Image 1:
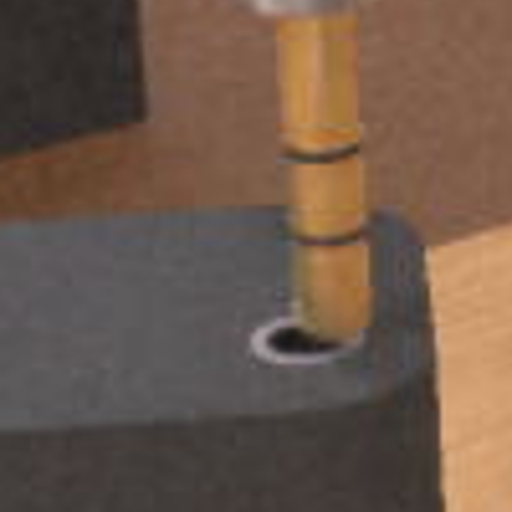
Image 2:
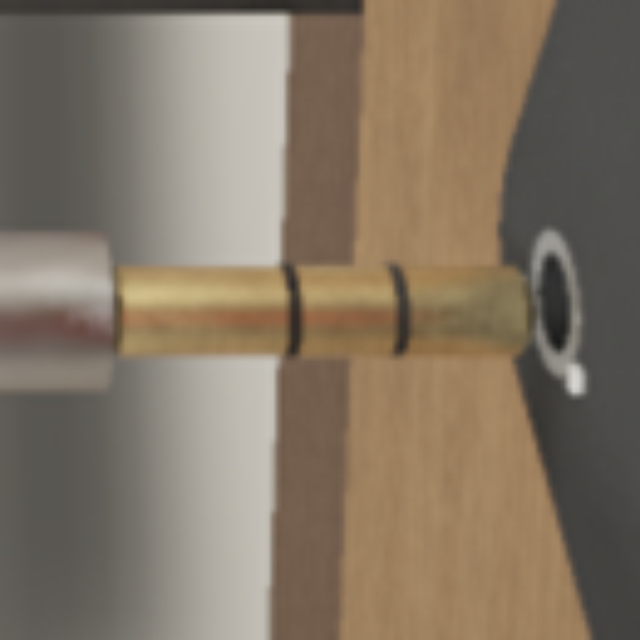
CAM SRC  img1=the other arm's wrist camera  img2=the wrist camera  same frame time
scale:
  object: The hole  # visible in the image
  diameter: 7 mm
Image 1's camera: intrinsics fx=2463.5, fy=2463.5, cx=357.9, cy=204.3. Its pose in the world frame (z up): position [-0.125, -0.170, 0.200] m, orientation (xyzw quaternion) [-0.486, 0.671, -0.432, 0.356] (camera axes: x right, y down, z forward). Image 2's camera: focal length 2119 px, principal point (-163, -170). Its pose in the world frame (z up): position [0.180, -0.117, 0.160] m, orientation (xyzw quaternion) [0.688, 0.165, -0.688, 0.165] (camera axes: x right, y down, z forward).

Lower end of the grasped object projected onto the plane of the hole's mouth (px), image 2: (542, 310)
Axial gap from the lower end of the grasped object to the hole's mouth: 1 mm
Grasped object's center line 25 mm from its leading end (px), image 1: (316, 53)
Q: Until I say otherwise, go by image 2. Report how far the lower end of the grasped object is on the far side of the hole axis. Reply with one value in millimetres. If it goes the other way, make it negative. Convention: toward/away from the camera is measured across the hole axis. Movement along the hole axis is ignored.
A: 3
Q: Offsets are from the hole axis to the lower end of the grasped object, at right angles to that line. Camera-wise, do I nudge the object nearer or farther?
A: nearer
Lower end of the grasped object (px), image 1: (335, 330)
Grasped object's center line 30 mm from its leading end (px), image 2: (103, 310)
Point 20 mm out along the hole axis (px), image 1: (291, 121)
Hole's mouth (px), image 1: (307, 339)
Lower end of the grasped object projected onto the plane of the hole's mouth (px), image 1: (336, 343)
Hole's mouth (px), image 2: (554, 302)
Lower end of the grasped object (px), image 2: (525, 310)
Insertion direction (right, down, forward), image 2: [1.00, 0.00, 0.00]
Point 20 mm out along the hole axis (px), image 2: (268, 302)
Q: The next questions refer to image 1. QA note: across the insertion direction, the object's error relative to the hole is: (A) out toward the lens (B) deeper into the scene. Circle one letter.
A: A
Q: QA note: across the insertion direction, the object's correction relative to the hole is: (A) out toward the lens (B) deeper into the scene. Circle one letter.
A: B
